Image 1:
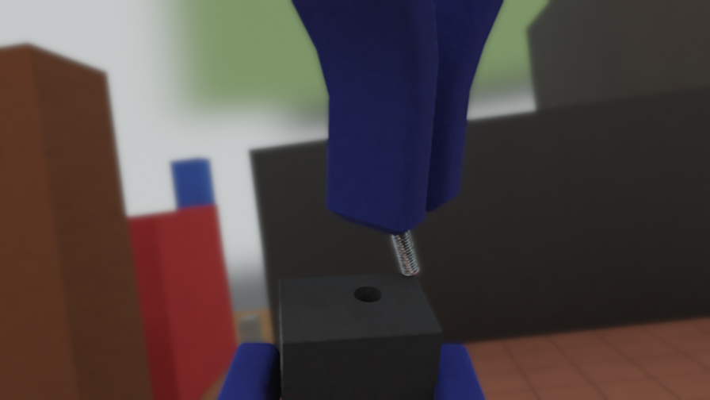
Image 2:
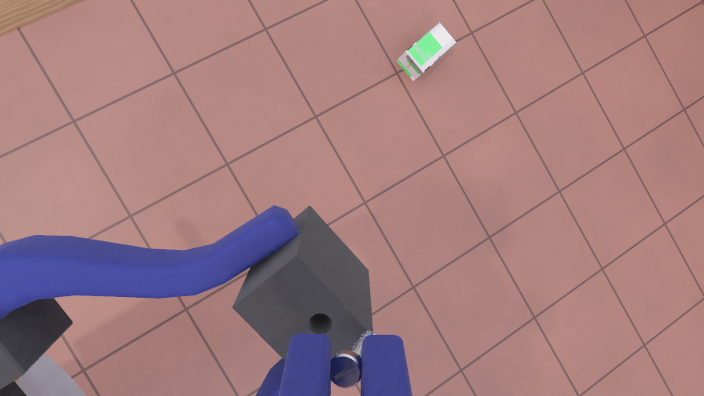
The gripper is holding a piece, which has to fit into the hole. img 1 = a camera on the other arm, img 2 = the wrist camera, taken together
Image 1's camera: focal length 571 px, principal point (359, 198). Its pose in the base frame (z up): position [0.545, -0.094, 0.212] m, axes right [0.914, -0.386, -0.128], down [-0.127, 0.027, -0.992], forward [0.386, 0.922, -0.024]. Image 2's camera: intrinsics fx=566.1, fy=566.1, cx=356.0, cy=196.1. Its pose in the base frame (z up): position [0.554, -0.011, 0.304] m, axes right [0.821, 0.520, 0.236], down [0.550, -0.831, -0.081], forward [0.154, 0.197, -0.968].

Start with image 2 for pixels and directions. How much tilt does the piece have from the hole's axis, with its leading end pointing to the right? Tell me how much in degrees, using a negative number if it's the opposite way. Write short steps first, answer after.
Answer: Leading end at (369, 337)
10 mm back along its center line: (356, 354)
If it were straight, that would be at (371, 365)
The difference has a component of 14.7 px to the left
At about 5.7 px/mm, that's 14.7 / 5.7 = 2.6 mm
Its tail end leans asin(2.6 / 10) = 15° that way, so its leading end points to the right
Final answer: +15

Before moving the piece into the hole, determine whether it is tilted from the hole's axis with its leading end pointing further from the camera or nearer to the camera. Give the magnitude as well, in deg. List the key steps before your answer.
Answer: Leading end at (369, 337)
10 mm back along its center line: (356, 354)
If it were straight, that would be at (371, 365)
The difference has a component of 9.2 px nearer to the camera
At about 5.08 px/mm, that's 9.2 / 5.08 = 1.8 mm
Its tail end leans asin(1.8 / 10) = 10° that way, so its leading end points further from the camera
Final answer: Further, 10°
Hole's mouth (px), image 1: (368, 294)
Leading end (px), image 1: (410, 270)
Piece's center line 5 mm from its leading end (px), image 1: (403, 246)
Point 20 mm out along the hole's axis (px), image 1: (374, 172)
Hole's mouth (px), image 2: (320, 324)
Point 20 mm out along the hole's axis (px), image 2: (313, 384)
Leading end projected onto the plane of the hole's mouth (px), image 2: (369, 335)
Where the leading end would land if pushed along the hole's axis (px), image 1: (410, 273)
